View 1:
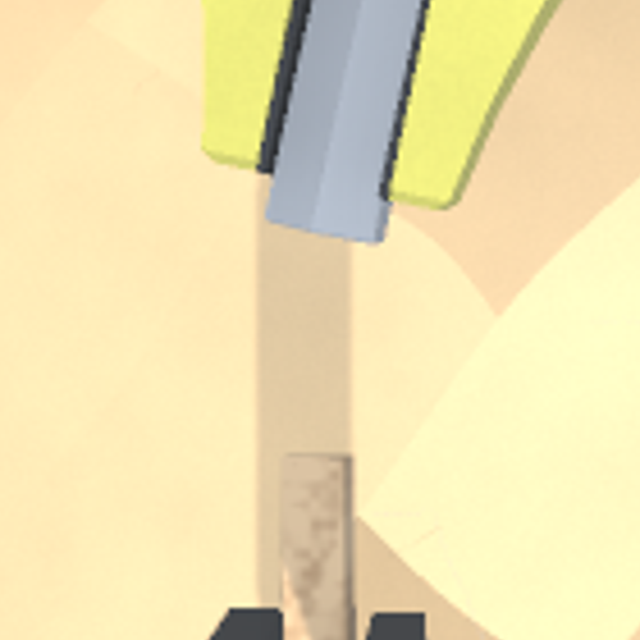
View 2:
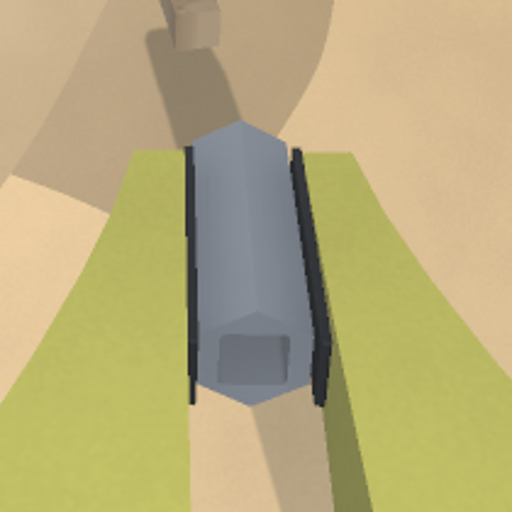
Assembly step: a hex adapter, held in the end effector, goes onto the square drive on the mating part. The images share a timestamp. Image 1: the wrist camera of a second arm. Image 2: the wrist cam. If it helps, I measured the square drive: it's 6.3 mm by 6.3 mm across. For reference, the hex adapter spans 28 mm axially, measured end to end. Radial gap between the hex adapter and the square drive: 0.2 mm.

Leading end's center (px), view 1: (324, 232)
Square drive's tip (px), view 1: (317, 456)
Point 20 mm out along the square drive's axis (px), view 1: (318, 252)
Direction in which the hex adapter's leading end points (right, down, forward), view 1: [-0.22, 0.97, 0.07]
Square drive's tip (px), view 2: (198, 31)
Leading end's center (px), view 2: (238, 161)
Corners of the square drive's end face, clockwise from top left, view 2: (176, 15), (221, 10), (219, 45), (175, 51)
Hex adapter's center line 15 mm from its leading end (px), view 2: (245, 257)
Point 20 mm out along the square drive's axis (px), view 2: (236, 137)
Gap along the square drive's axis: 22.2 mm
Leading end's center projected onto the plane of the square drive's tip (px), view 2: (195, 41)
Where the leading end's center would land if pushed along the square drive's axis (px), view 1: (323, 455)

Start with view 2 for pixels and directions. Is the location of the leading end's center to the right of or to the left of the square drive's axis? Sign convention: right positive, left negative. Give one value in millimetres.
-0.8

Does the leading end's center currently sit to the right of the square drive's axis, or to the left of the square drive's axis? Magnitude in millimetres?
Left, 0.8 mm

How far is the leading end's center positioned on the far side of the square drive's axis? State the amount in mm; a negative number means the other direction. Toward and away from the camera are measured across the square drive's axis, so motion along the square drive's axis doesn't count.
+1.6

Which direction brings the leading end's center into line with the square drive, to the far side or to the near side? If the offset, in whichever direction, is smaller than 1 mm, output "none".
Near side

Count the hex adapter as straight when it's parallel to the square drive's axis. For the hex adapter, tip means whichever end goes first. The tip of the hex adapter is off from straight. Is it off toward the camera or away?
away

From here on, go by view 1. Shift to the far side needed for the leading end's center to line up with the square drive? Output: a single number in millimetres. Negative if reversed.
-1.6

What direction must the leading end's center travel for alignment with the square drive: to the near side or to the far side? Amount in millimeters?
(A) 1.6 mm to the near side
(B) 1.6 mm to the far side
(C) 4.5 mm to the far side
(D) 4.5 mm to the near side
A

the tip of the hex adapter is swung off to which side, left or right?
left

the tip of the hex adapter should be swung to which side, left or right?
right
